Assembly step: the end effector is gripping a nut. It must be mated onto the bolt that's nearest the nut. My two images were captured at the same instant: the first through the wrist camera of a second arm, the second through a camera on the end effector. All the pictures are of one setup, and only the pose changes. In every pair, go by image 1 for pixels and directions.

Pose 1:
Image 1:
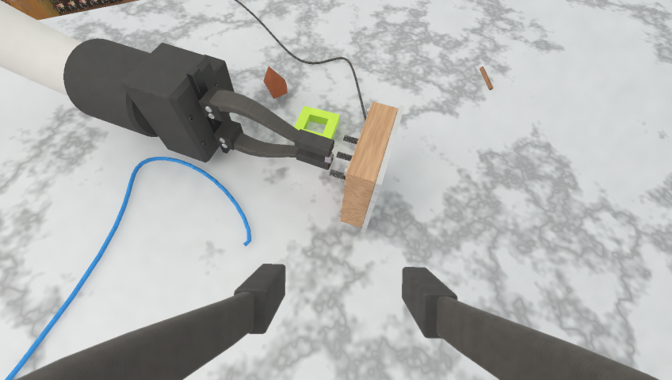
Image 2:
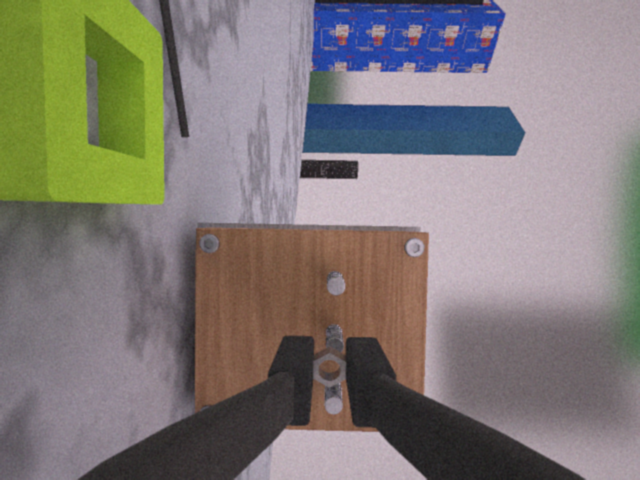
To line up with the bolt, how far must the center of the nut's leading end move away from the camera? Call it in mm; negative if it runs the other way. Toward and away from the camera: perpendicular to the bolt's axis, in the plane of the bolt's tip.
0.9
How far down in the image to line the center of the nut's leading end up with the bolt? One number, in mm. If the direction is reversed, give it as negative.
-4.2
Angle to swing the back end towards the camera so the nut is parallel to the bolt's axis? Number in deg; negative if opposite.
-3
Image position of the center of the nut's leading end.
[331, 157]
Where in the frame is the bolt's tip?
[337, 154]

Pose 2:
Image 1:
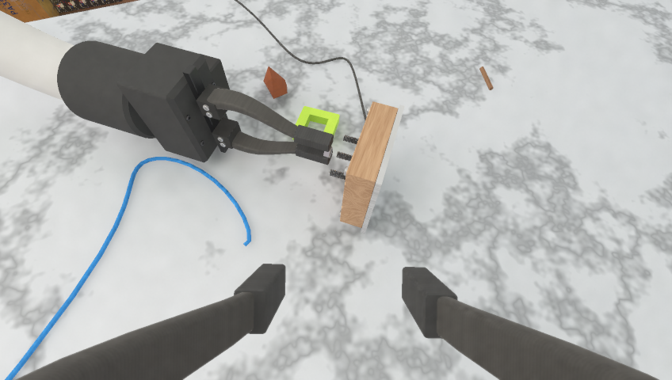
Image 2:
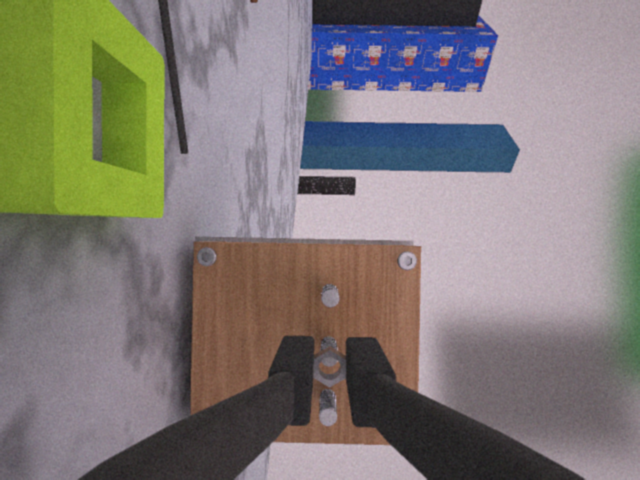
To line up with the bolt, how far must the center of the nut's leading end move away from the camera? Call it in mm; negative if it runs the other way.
0.0
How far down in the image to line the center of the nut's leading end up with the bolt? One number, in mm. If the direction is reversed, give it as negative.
0.0
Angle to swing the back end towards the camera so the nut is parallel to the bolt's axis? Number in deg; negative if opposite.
0
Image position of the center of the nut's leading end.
[330, 152]
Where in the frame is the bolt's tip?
[337, 154]
